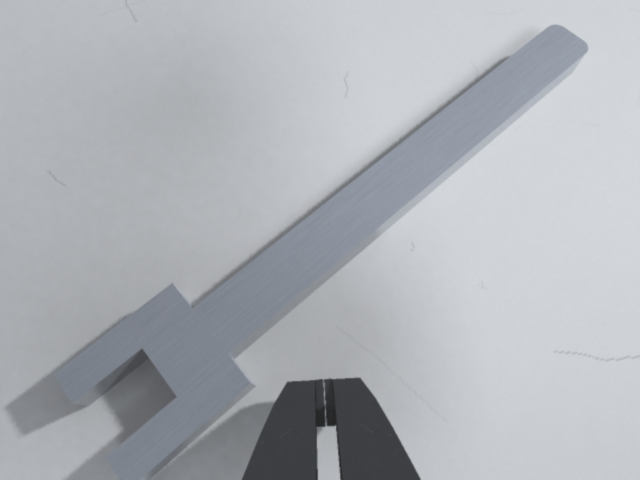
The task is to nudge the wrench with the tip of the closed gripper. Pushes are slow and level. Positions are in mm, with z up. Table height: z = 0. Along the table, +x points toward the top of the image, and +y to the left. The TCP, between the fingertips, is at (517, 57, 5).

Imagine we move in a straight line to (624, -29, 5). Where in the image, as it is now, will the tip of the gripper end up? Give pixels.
(571, 66)

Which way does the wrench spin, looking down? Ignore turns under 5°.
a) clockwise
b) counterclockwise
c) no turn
c

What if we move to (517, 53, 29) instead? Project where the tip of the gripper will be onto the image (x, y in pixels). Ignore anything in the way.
(344, 377)
